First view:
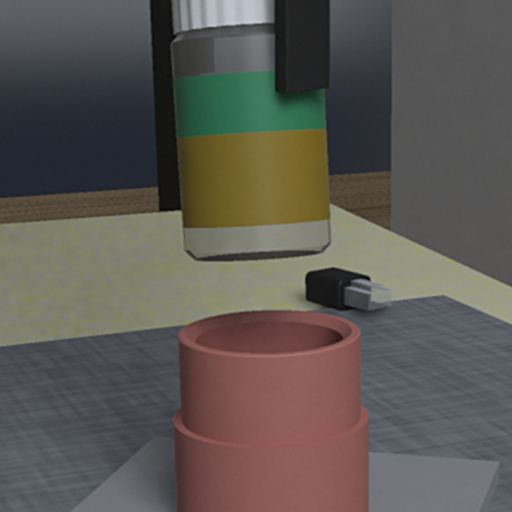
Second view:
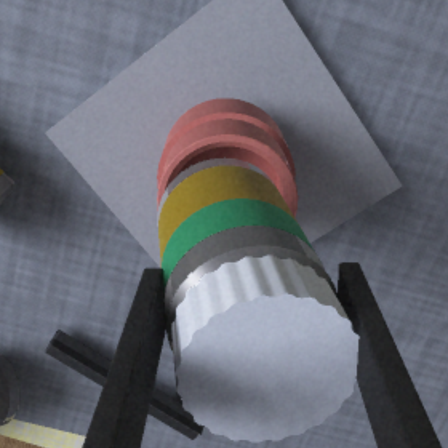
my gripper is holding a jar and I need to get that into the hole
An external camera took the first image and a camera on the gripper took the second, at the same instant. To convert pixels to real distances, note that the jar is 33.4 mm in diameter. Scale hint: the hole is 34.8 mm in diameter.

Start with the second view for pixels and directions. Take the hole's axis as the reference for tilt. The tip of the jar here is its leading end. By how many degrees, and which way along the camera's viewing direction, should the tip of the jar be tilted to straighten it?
4° away from the camera

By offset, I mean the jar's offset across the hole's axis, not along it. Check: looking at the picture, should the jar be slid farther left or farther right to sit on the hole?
Farther right

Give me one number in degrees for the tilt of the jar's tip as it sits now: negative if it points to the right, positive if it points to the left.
+7°

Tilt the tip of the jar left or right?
Right

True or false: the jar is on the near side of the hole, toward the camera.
True

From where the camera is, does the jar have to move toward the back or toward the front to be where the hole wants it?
back

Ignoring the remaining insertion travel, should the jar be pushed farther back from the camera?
Yes.
